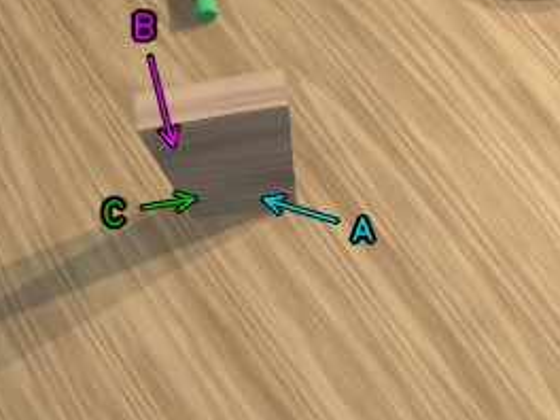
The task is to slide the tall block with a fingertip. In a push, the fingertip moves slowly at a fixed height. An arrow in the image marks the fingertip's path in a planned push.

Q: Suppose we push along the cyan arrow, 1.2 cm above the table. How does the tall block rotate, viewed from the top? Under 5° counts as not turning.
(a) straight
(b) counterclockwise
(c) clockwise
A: b
